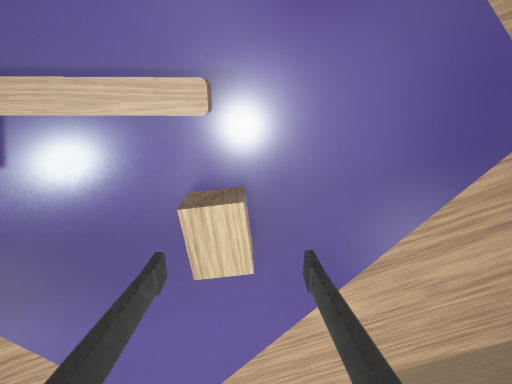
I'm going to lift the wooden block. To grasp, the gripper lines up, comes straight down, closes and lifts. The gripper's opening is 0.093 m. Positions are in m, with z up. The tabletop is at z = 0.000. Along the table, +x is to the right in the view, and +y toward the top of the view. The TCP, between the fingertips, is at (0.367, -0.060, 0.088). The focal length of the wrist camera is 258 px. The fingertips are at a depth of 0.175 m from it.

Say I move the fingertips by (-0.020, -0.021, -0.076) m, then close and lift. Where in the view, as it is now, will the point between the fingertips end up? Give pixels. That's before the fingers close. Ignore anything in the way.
(219, 234)

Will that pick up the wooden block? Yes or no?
Yes
